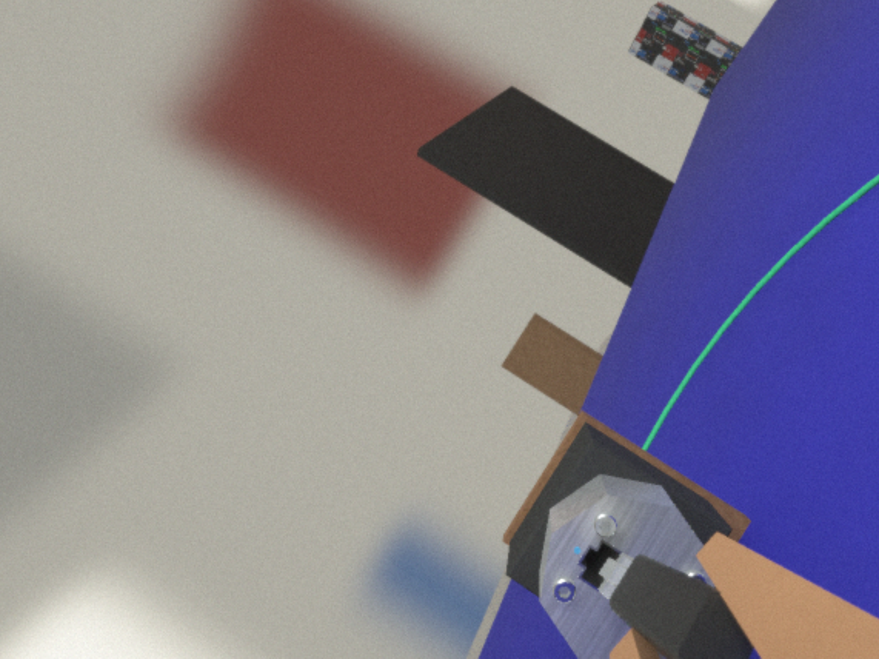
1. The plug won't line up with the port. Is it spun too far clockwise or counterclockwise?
It's spun 9° too far clockwise.
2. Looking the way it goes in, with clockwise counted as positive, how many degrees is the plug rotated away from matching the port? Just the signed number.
+9
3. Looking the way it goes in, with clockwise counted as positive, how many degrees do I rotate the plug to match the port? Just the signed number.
-9
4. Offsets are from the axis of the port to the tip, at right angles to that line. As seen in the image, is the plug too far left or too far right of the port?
Too far right
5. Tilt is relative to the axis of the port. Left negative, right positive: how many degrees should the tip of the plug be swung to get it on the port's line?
16°
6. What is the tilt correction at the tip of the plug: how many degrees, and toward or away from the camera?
15° toward the camera
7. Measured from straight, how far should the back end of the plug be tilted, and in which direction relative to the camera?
15°, away from the camera
